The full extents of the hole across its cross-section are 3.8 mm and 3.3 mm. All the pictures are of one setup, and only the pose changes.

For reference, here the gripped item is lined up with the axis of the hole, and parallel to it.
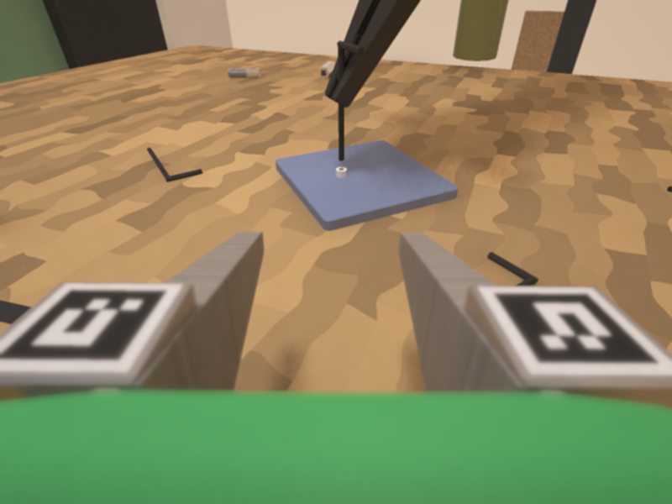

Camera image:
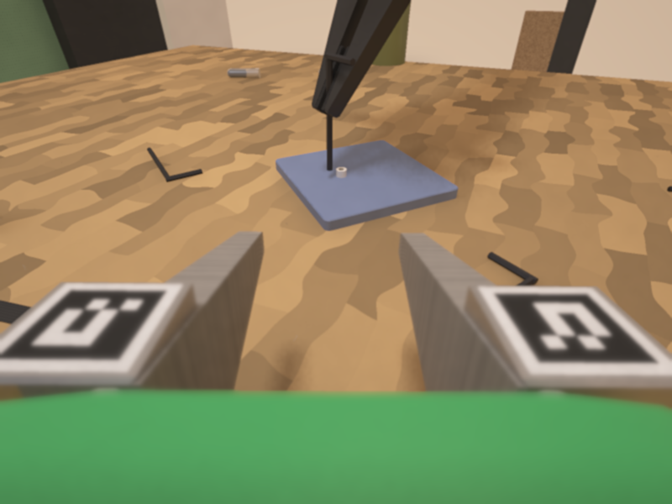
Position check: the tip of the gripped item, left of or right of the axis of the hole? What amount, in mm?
left, 7.1 mm
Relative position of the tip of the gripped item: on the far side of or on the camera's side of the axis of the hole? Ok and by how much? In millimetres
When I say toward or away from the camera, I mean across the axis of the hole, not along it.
camera's side, 3.4 mm
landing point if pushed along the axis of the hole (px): (329, 171)
